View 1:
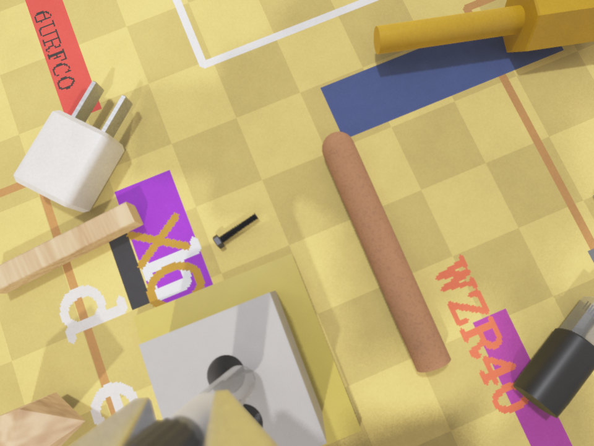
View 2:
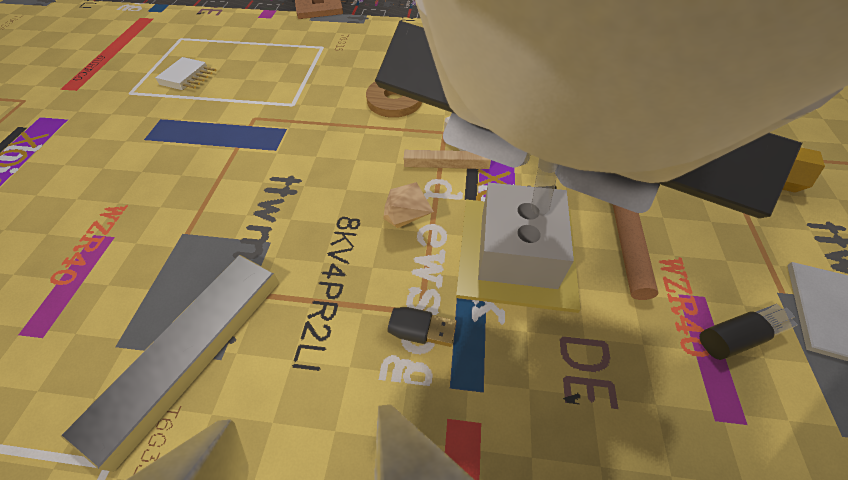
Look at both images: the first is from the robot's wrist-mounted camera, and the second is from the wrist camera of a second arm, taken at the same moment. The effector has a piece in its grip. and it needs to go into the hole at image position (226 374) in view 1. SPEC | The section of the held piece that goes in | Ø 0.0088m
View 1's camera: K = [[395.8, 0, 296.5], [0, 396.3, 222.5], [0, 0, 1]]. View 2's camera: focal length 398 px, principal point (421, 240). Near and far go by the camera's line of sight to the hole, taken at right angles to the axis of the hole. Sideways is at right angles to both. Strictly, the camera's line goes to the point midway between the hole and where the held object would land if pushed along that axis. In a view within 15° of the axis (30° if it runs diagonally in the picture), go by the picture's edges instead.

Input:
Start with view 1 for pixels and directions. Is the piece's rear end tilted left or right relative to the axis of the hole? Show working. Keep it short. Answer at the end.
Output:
Tip at (240, 381)
30 mm back along its center line: (201, 420)
If it were straight, that would be at (216, 419)
The difference has a component of 15.3 px left
At about 5.08 px/mm, that's 15.3 / 5.08 = 3.0 mm
Its rear end leans asin(3.0 / 30) = 6° that way, so its tip points right
Answer: left

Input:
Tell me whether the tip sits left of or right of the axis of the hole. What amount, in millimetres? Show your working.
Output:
Tip at (240, 381), hole at (226, 374)
Gap along the axis ≈ 5.1 mm
Pushed straight in, it lands at (243, 376)
Its miss has a component of 17.4 px right
Scale that way ≈ 3.51 px/mm
Offset = 17.4 / 3.51 = 5.0 mm
Answer: right, 5.0 mm

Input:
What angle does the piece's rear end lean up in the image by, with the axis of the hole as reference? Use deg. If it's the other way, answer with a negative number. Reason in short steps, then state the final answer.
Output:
Tip at (240, 381)
30 mm back along its center line: (201, 420)
If it were straight, that would be at (216, 419)
The difference has a component of 1.6 px down in the image
At about 5.42 px/mm, that's 1.6 / 5.42 = 0.3 mm
Its rear end leans asin(0.3 / 30) = 1° that way, so its tip points up in the image
Answer: -1
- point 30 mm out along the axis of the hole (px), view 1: (198, 407)
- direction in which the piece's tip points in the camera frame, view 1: [0.11, 0.14, 0.98]
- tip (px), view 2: (540, 208)
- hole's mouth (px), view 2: (528, 211)
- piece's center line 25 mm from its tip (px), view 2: (547, 169)
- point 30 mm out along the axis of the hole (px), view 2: (543, 166)
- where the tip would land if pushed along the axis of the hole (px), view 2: (537, 215)
